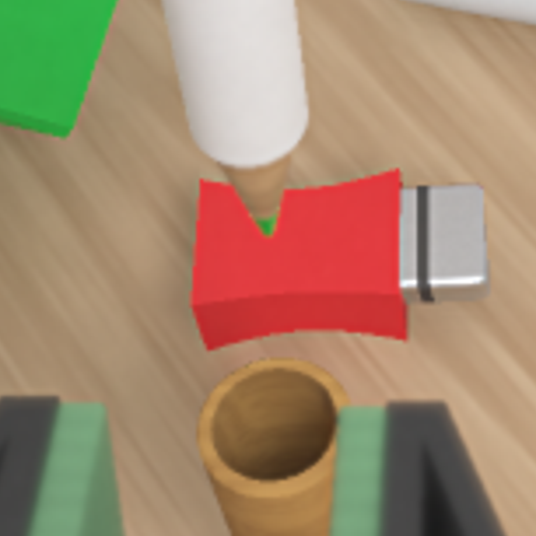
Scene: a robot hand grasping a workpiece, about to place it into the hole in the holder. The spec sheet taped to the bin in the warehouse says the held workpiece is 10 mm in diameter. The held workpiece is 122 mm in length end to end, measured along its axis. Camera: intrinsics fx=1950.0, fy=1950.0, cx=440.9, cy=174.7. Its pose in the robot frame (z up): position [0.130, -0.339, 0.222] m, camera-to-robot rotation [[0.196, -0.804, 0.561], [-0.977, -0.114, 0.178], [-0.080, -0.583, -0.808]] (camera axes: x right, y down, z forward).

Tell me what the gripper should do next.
Swing the workpiece's top 2.7° to the left and 4.8° away from the viewer, pivoting on its bottom. Move the workpiece 5 mm to the left and 2 mm toward the viewer. Then slide it straight in.

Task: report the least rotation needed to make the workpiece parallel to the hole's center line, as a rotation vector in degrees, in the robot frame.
[-5, 3, 0]

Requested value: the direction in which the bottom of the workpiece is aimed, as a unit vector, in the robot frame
[0.05, 0.08, -1.00]

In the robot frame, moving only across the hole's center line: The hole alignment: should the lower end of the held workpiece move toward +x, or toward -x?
-x

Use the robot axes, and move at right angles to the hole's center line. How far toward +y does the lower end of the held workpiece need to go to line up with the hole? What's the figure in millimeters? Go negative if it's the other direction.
3
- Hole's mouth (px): [274, 423]
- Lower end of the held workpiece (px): [268, 232]
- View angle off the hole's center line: 30.0°
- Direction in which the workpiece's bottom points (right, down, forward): [0.01, 0.53, 0.85]
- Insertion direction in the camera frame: [0.08, 0.58, 0.81]
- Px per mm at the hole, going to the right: 9.7

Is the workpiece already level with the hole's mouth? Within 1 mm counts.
No
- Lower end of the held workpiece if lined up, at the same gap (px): [225, 267]
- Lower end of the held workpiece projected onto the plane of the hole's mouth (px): [311, 391]
